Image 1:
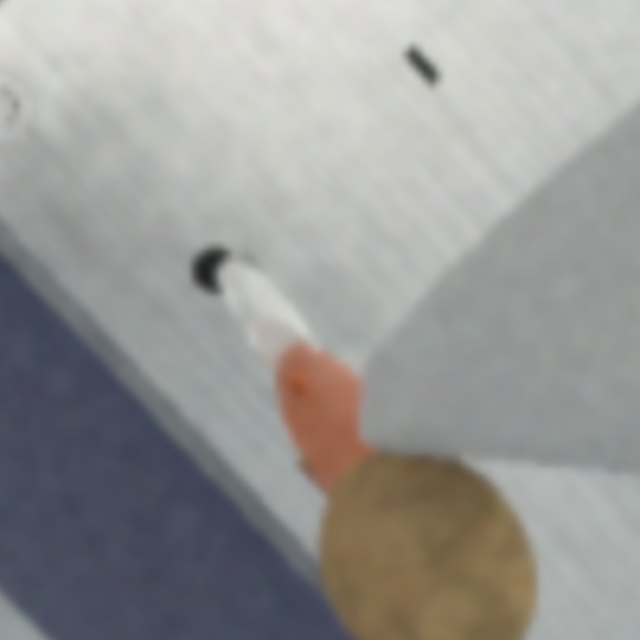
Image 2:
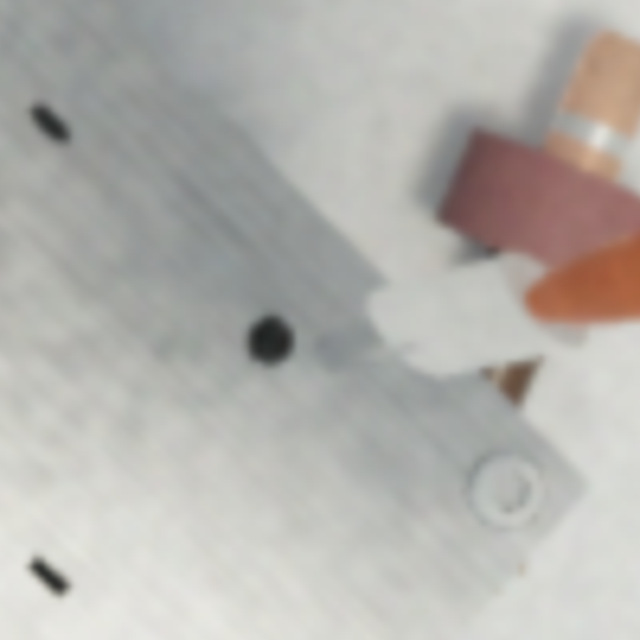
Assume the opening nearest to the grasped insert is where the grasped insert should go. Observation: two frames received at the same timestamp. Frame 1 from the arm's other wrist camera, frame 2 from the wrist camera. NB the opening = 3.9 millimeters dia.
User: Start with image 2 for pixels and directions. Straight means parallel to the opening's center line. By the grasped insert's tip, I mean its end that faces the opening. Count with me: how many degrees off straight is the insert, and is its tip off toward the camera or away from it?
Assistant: 7 degrees, toward the camera.
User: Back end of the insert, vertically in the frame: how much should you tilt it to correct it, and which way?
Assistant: 11°, down
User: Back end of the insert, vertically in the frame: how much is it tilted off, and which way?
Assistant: 11°, up
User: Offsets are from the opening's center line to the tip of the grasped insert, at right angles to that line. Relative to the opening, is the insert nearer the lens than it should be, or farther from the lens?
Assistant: Farther
